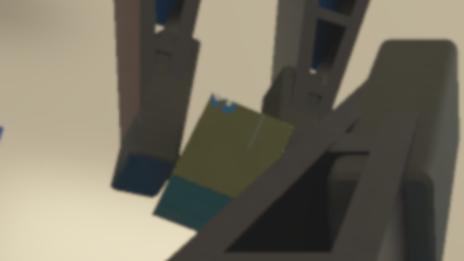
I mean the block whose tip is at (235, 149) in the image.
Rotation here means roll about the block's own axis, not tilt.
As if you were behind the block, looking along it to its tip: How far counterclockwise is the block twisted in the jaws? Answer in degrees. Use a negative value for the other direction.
11
